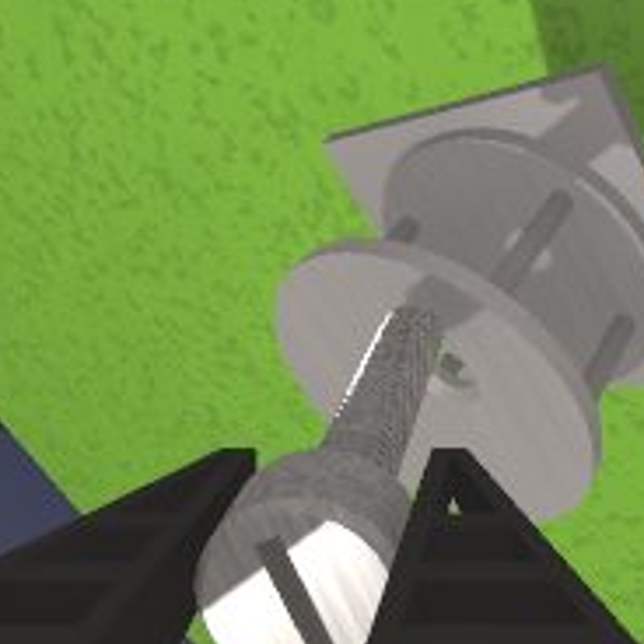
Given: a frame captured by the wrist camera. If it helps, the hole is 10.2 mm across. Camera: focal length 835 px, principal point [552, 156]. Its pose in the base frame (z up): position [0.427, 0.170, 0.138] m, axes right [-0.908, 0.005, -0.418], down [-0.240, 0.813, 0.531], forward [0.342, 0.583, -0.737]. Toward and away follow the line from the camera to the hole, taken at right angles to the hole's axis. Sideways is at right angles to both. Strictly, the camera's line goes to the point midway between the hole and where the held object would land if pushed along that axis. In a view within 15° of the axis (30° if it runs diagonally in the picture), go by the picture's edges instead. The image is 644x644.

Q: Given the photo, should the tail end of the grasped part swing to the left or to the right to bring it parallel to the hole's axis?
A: left

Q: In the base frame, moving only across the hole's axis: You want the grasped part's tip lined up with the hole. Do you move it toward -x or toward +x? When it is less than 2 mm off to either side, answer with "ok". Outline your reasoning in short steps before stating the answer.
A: Move to the right ≈ 8.5 mm, along [-0.88, 0.48, 0.00]
Move away from the viewer ≈ 13.5 mm, along [0.48, 0.88, 0.00]
x: 8.5 × -0.88 + 13.5 × 0.48 = -1.0 mm
Answer: ok

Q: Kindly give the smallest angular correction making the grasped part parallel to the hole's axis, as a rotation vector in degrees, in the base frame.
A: [-26, 23, 0]

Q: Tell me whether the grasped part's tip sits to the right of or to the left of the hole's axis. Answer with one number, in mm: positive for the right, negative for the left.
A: -8.5

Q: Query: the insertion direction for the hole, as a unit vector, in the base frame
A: [0.00, 0.00, -1.00]

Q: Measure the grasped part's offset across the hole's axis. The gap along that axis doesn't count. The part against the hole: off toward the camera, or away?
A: toward the camera

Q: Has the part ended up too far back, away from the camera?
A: No

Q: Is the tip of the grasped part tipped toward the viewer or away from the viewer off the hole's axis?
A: away

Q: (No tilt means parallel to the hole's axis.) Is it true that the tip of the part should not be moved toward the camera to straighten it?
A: No
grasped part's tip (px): [413, 331]
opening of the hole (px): [443, 375]
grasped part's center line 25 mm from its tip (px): [382, 404]
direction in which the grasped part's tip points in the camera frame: [0.00, -0.18, 0.98]
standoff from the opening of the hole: 5.1 mm
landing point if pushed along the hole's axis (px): [430, 310]
